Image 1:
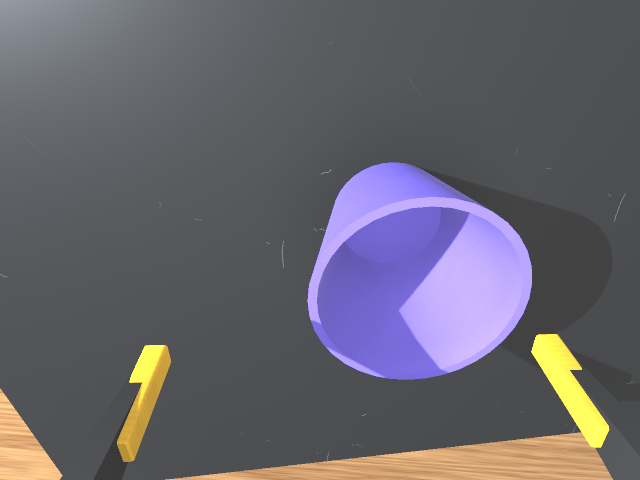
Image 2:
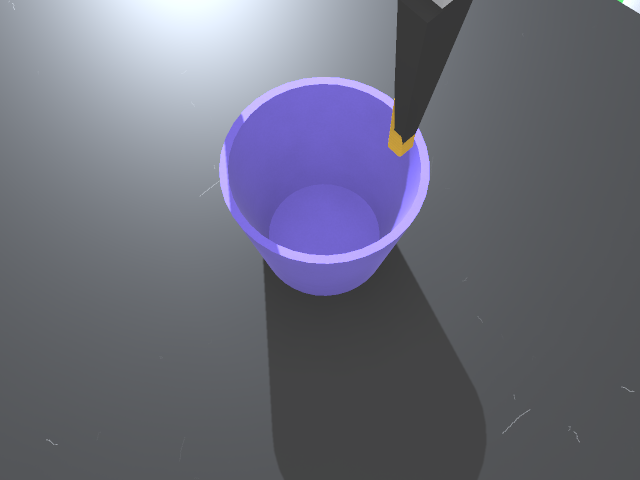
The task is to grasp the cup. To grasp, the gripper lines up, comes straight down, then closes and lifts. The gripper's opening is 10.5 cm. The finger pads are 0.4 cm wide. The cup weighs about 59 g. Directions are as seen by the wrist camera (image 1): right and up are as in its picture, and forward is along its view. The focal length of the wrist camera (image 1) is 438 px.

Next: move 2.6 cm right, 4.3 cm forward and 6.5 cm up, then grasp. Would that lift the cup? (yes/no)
no
